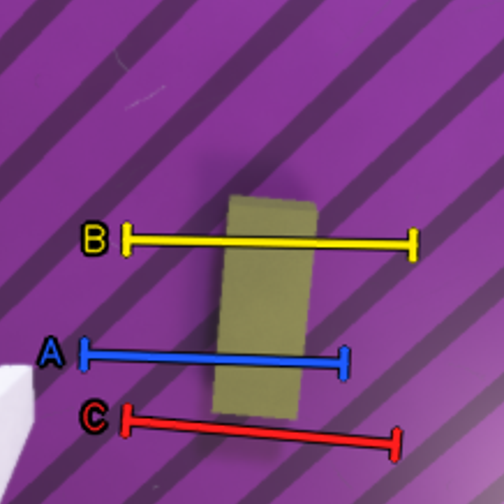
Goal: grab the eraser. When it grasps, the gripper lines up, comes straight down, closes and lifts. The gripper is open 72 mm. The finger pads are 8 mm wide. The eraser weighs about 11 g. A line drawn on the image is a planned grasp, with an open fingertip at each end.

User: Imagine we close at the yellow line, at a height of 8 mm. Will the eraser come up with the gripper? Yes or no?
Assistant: Yes
